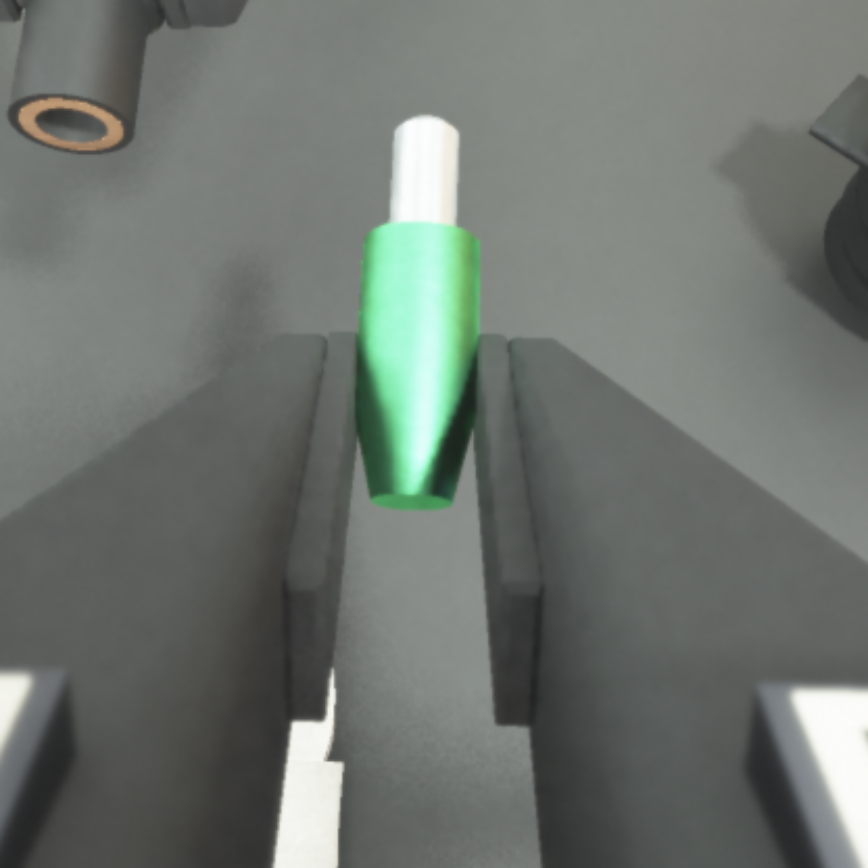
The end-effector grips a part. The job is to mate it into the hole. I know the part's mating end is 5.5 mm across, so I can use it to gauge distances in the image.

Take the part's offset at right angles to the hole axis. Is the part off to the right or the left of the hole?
It's off to the right.
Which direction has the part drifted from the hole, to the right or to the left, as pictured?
It has drifted to the right.
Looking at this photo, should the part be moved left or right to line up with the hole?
It should be moved left.
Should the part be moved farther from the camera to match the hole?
Yes
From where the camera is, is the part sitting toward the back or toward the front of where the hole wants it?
front
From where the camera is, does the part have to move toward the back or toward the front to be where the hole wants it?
back
